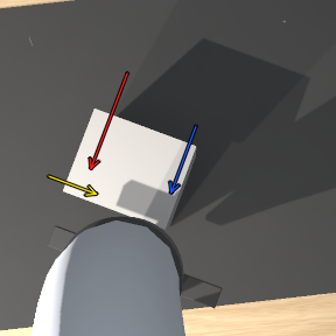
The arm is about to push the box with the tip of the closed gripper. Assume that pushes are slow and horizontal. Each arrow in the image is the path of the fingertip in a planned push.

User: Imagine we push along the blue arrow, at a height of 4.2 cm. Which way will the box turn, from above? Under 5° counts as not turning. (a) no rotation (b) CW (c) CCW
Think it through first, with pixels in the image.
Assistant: The push goes from (196, 126) to (171, 192).
In the image, it goes mostly down.
The center of mass is at (134, 172).
The push's line passes right of the center of mass.
Pushing down, right of the center of mass, turns it clockwise.
Answer: b
